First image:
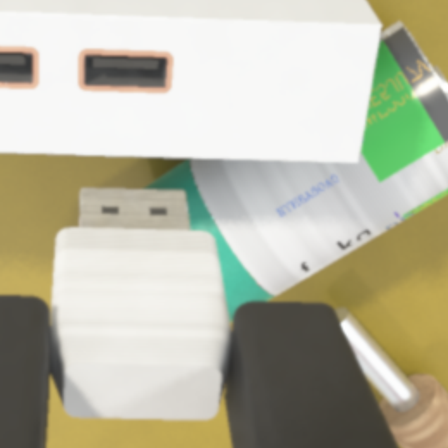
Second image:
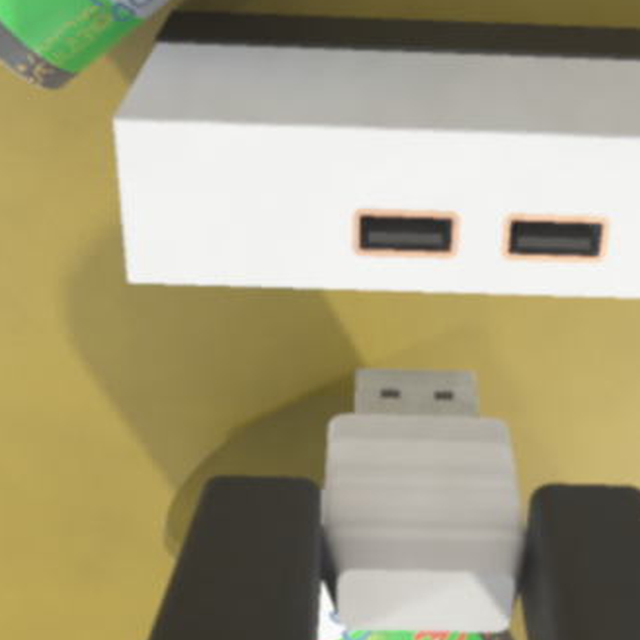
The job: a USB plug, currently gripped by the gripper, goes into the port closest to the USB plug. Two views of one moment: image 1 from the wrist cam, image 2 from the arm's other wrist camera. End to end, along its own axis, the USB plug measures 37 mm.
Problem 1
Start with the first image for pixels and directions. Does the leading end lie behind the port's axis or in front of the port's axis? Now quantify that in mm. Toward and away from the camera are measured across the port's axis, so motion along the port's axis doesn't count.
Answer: 0.0 mm
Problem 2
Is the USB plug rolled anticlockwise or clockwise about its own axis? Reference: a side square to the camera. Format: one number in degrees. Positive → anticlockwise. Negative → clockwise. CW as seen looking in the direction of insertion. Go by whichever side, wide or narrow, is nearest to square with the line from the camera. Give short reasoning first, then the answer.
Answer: Across its leading end, its midline runs from [80, 204] to [184, 207]
Square to the camera, that would run from [80, 208] to [184, 203]
So it's rolled about 5° clockwise
So: -5
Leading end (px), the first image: [132, 206]
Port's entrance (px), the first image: [125, 71]
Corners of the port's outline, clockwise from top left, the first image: [84, 54], [168, 56], [166, 88], [83, 85]
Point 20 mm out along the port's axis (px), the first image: [128, 124]
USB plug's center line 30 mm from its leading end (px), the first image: [139, 350]
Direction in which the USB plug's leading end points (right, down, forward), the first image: [-0.02, -0.56, 0.83]
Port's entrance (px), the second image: [405, 233]
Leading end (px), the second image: [414, 388]
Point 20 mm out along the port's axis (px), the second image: [408, 294]
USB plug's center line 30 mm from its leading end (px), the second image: [423, 553]
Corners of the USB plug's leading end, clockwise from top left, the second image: [356, 367], [474, 370], [471, 409], [355, 406]
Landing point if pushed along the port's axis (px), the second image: [406, 233]
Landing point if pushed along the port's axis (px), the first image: [124, 71]
